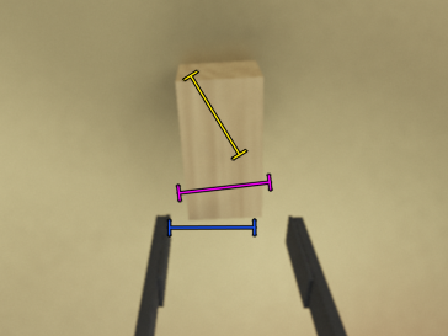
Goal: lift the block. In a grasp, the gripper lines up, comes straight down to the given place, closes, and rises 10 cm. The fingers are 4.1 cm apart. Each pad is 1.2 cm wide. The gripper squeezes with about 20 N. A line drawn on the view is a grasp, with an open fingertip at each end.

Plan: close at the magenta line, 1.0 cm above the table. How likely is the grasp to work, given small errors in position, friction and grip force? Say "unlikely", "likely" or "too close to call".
likely
